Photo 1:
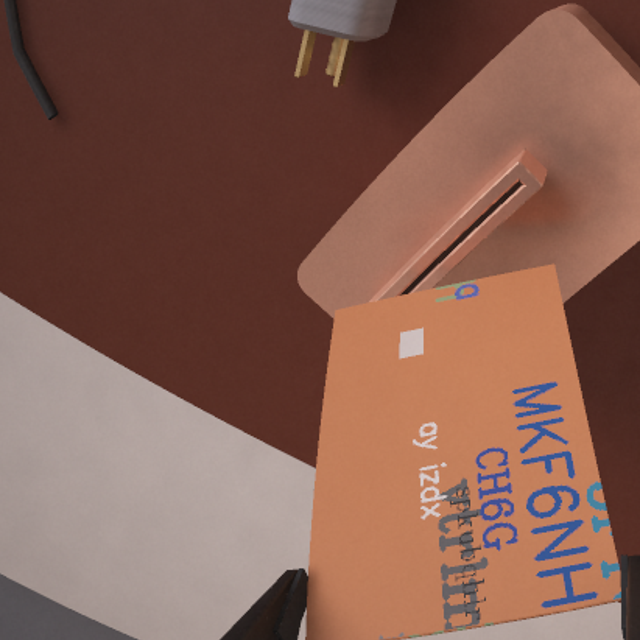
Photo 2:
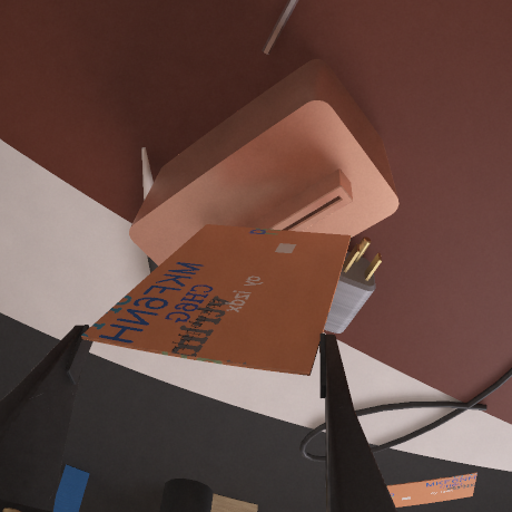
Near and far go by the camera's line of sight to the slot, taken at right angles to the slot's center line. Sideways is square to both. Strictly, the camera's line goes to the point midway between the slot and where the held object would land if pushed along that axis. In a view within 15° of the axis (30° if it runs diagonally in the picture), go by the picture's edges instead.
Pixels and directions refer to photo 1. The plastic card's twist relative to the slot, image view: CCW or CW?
CW
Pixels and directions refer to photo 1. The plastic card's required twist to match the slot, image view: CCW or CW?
CCW
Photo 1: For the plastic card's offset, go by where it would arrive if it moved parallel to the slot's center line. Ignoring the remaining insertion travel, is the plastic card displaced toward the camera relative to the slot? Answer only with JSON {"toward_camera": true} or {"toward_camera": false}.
{"toward_camera": false}
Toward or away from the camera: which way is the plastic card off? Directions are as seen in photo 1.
Away from the camera
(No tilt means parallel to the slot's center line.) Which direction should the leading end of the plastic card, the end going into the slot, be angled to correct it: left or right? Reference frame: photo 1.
right
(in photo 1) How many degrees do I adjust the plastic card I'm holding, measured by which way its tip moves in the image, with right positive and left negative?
17°
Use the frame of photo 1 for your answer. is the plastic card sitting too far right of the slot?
yes
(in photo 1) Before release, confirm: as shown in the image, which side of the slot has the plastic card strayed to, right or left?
Right
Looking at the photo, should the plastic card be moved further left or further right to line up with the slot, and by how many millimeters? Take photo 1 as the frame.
Further left, 3.8 mm
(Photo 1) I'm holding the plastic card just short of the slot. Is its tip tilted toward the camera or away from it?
Toward the camera.
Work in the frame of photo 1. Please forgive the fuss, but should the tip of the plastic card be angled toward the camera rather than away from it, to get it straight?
No
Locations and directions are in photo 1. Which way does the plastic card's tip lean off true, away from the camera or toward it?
Toward
